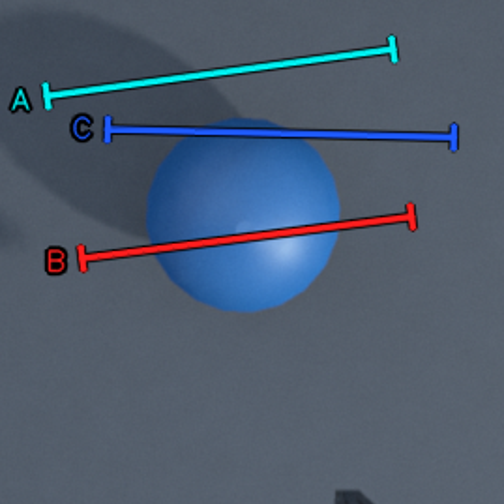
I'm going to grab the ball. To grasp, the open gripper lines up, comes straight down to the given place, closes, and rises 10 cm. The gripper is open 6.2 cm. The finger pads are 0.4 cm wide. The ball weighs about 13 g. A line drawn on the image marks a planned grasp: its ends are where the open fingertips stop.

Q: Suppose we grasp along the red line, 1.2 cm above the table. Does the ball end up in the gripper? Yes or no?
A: Yes
